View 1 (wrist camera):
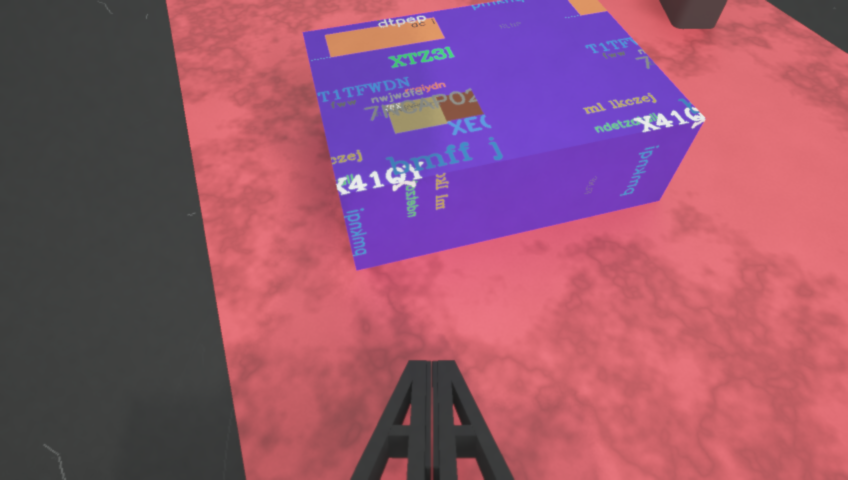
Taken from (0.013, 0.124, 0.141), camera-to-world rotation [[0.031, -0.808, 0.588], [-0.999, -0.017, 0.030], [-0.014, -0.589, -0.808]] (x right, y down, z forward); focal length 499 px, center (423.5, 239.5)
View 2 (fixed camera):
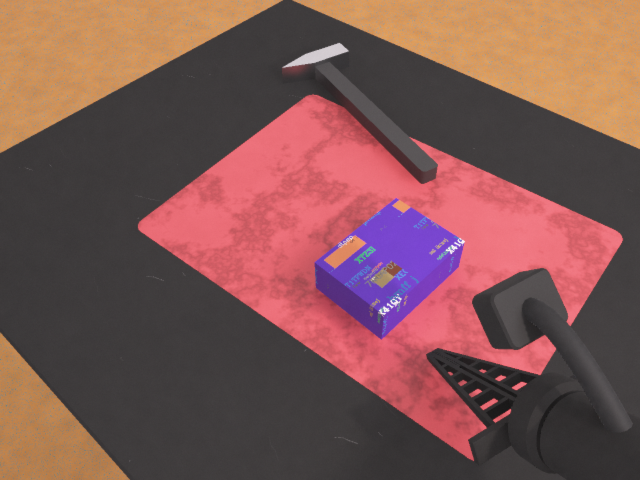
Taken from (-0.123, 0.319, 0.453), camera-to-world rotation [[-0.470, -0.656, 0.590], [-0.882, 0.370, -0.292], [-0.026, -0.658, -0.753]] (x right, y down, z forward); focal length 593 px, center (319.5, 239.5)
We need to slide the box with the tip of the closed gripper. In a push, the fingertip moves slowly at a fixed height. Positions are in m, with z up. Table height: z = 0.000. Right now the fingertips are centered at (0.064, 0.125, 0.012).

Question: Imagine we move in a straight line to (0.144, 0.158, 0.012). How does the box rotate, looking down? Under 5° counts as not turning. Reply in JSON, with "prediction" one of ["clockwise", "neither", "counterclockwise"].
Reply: {"prediction": "clockwise"}

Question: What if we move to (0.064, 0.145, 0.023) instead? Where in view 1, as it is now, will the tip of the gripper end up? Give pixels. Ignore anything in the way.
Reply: (350, 349)

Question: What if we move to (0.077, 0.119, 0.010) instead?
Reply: (453, 329)
